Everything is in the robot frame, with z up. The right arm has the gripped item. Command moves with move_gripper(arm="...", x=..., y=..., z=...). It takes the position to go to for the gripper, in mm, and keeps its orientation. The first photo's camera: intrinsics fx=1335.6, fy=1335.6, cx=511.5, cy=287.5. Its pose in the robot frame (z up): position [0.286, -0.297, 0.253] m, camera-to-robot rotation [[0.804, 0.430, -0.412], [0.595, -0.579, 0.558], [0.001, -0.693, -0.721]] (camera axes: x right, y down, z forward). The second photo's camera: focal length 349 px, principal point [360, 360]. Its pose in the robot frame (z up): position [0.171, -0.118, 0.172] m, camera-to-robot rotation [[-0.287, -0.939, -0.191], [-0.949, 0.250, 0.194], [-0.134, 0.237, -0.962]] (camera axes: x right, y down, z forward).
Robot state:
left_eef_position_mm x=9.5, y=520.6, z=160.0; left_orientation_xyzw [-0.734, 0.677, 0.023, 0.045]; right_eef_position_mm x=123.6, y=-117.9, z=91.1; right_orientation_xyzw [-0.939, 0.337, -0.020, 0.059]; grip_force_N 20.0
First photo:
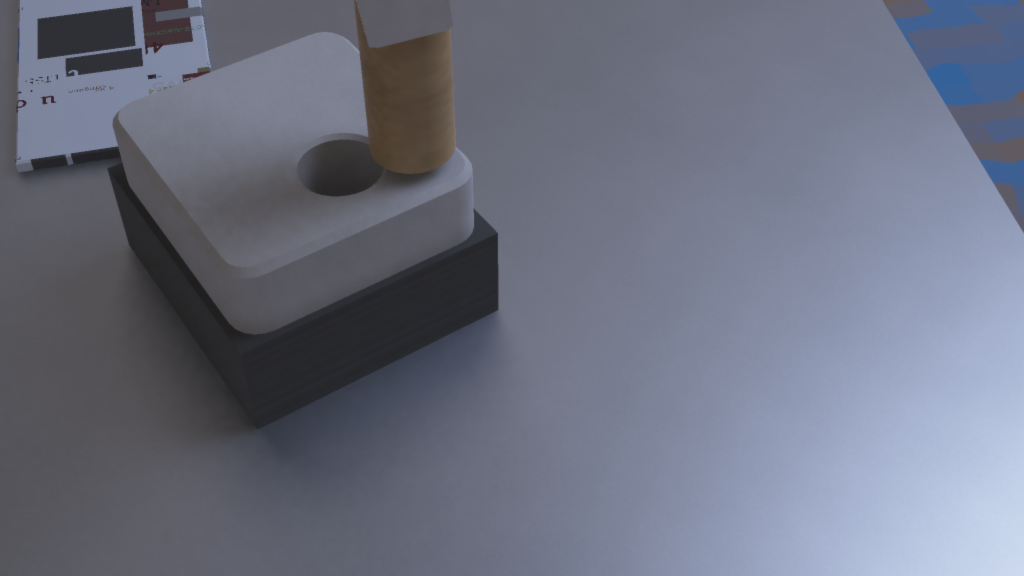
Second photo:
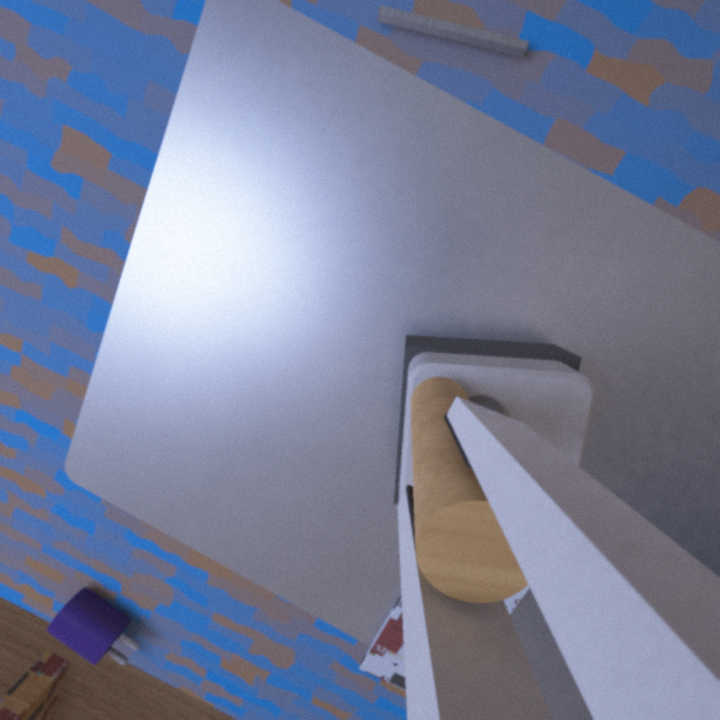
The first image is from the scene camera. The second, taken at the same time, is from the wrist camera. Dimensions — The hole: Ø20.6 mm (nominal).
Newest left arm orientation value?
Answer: [-0.734, 0.677, 0.023, 0.045]
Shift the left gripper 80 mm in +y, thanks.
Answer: move_gripper(arm="left", x=9.5, y=600.6, z=160.0)
